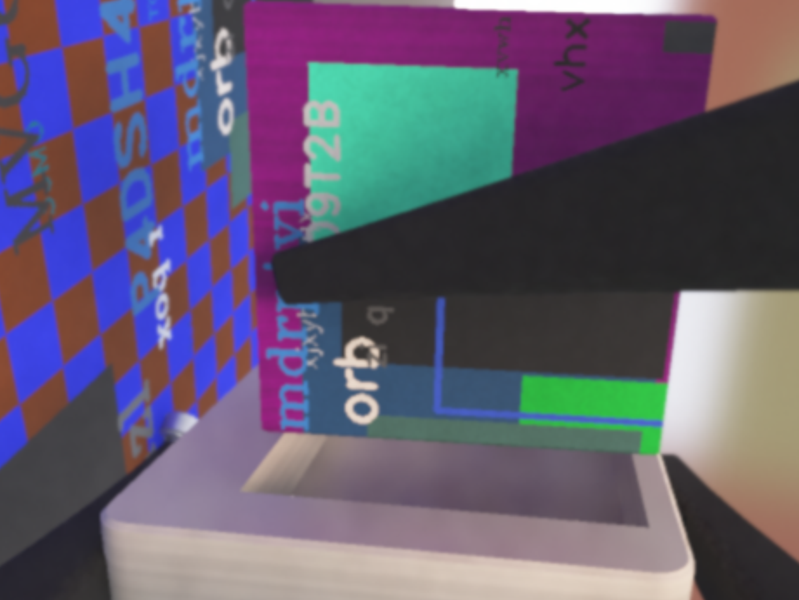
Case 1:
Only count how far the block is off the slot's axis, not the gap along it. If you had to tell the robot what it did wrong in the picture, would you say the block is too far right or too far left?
I'd say it's too far right.

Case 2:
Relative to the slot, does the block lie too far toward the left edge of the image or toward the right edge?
It lies too far toward the right edge.

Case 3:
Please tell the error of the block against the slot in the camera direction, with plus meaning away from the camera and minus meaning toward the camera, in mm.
-2.6 mm

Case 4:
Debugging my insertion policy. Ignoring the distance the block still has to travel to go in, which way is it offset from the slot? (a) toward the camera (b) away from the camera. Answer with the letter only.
a

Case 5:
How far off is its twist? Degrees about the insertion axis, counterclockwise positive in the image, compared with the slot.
+3

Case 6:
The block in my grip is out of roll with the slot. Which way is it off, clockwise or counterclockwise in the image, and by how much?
Counterclockwise, by 3°.

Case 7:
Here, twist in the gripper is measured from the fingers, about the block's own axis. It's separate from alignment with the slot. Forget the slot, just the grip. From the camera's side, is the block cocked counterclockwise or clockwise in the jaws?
counterclockwise

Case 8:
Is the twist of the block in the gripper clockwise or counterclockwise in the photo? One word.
counterclockwise
